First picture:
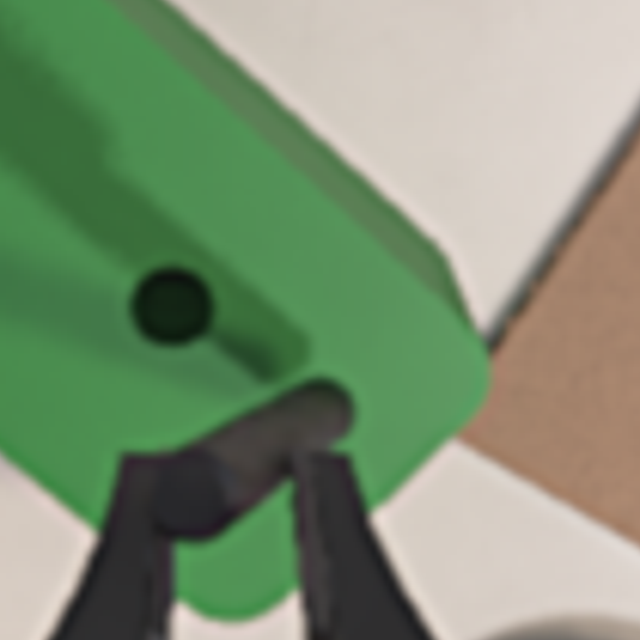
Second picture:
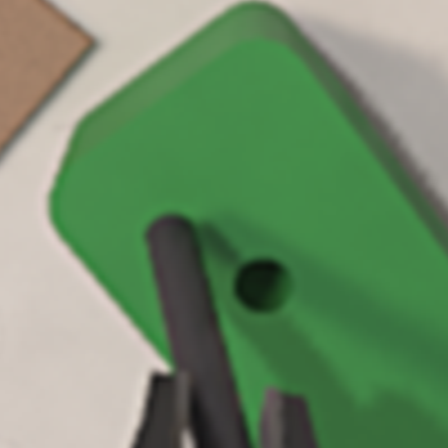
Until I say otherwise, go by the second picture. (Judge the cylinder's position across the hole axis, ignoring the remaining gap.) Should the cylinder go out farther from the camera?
Yes

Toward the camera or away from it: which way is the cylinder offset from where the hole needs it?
Toward

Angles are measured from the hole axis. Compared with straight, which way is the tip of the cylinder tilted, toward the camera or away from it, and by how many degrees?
Toward the camera, 16.2°

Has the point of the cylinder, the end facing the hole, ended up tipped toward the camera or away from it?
Toward the camera

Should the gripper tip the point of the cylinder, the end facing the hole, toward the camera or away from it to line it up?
Away from it

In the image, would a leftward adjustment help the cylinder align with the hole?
No

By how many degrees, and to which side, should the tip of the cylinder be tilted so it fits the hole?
9.9° to the right

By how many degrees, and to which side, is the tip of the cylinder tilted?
9.9° to the left

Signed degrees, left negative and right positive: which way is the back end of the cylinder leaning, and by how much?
+9.9°
